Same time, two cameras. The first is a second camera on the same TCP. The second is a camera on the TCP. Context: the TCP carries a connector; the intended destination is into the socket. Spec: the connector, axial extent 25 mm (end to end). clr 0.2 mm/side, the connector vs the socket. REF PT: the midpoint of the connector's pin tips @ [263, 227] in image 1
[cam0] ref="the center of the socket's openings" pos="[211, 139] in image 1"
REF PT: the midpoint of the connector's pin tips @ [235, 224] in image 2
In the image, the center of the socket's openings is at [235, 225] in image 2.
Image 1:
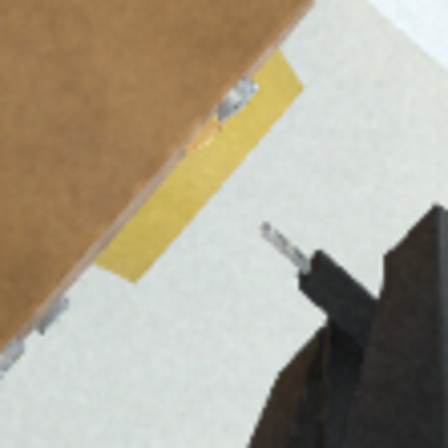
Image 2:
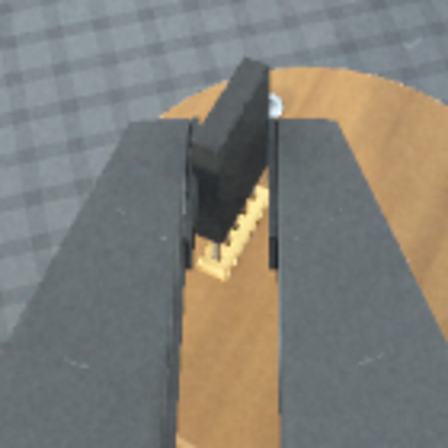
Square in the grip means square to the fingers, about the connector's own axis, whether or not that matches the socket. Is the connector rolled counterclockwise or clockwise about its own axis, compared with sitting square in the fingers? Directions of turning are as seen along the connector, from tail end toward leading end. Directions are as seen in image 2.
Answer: clockwise
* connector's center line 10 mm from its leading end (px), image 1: [341, 296]
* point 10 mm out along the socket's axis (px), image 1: [286, 205]
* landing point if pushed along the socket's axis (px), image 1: [189, 162]
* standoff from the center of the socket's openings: 9.4 mm
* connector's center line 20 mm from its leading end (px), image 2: [232, 126]
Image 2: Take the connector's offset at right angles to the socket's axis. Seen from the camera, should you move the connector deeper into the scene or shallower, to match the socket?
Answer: Deeper
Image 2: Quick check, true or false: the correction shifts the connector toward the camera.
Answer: False
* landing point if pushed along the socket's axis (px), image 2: [236, 266]
